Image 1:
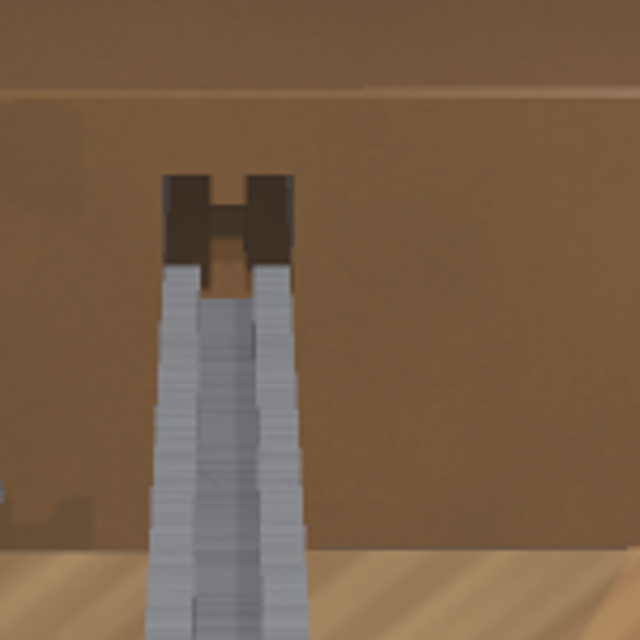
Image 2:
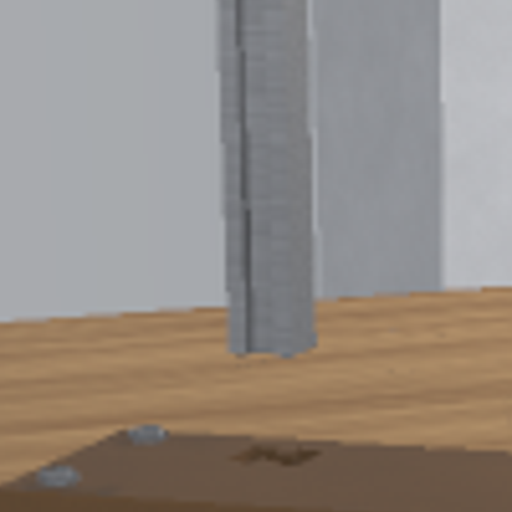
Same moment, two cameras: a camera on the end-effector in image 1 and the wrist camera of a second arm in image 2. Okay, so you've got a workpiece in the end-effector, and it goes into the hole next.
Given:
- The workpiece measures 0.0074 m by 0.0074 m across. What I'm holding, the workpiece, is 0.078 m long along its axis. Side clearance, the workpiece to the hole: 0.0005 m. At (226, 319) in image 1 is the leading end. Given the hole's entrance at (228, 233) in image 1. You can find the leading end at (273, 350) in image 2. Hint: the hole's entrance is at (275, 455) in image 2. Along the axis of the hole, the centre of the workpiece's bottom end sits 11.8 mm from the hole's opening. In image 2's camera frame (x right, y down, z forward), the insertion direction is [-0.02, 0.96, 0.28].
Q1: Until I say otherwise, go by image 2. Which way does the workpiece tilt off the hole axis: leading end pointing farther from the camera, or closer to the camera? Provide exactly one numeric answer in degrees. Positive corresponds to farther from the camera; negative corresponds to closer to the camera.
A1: 0.0
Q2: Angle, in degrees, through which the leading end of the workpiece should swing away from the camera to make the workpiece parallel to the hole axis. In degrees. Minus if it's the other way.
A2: 0.0
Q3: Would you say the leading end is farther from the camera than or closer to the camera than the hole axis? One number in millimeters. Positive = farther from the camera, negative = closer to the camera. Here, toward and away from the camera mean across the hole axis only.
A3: 0.3
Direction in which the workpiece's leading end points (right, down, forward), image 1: [-0.01, -0.35, 0.94]
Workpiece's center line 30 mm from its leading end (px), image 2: (264, 75)
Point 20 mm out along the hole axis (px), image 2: (270, 277)
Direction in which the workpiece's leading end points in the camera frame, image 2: [-0.02, 0.96, 0.28]
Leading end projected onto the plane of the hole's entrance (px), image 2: (276, 455)
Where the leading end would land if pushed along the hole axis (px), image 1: (226, 229)
